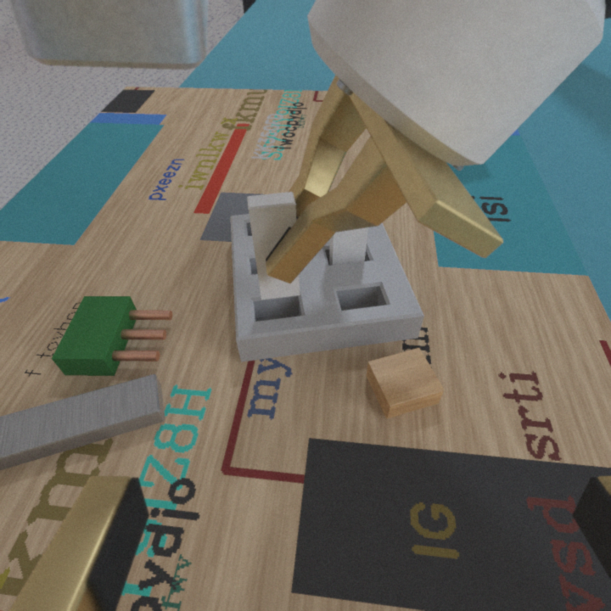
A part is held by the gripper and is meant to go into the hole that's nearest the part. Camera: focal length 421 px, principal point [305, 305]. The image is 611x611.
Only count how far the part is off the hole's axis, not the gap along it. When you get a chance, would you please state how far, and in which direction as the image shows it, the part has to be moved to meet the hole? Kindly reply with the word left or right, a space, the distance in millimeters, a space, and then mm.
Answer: left 2.0 mm
